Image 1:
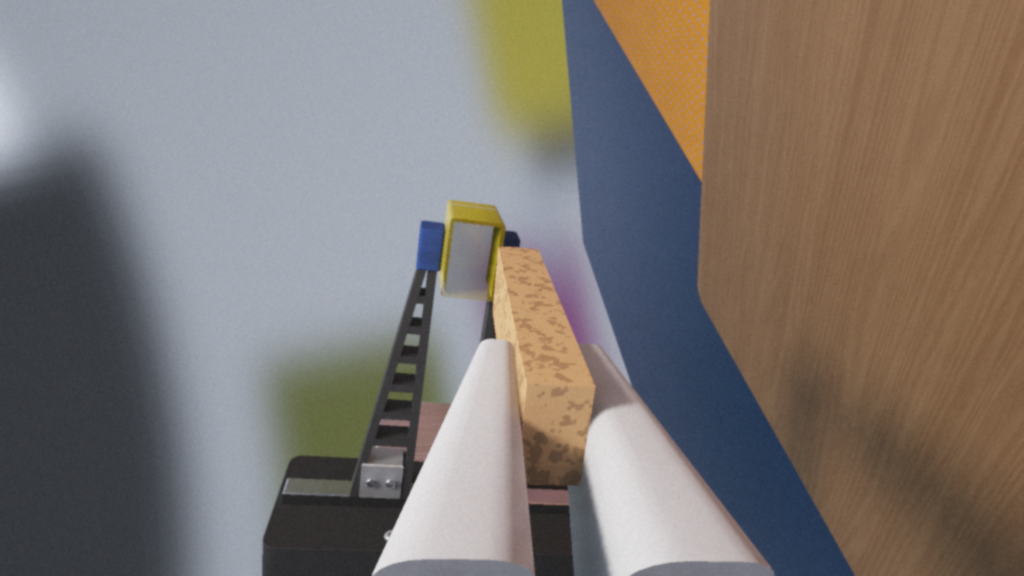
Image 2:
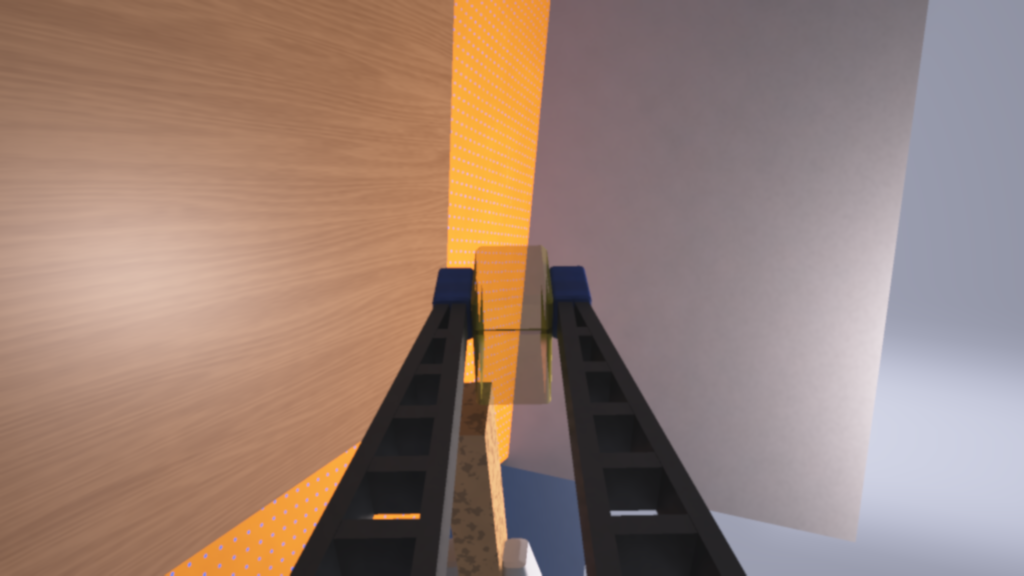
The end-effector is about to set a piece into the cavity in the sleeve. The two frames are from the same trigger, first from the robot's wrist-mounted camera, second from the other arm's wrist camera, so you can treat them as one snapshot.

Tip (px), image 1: (515, 280)
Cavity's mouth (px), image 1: (473, 260)
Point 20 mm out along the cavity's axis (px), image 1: (477, 280)
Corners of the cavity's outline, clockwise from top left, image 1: (454, 221), (501, 227), (490, 298), (445, 293)
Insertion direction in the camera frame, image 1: [-0.14, -0.34, 0.93]
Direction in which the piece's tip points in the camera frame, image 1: [-0.09, -0.35, 0.93]
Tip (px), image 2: (465, 407)
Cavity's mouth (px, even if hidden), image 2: (513, 369)
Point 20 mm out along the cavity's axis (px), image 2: (513, 425)
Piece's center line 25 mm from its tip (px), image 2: (473, 472)
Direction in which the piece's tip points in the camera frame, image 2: [-0.06, -0.87, -0.50]
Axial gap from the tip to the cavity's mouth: 11.7 mm
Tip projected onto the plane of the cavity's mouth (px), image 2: (463, 373)
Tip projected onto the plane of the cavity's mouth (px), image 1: (510, 269)
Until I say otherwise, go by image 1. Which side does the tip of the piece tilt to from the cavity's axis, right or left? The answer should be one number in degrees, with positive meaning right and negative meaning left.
3
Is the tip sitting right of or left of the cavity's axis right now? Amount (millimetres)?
11.4 mm right
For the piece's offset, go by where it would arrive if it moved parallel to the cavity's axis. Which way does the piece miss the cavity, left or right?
right
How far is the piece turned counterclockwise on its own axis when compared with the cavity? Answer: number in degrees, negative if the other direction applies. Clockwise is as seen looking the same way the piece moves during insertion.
4
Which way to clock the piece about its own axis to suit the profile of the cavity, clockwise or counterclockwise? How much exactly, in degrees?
4° clockwise
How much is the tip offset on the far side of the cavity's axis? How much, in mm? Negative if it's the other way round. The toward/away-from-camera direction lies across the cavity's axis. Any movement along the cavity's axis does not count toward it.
7.0
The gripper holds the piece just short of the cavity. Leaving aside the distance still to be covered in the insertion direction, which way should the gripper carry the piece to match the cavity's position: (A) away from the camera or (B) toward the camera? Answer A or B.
B
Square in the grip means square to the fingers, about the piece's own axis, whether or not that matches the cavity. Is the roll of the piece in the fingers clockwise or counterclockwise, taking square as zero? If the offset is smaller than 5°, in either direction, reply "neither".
neither
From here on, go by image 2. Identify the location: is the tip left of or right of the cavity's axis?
Left
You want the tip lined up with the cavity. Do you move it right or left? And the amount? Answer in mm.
13.3 mm right
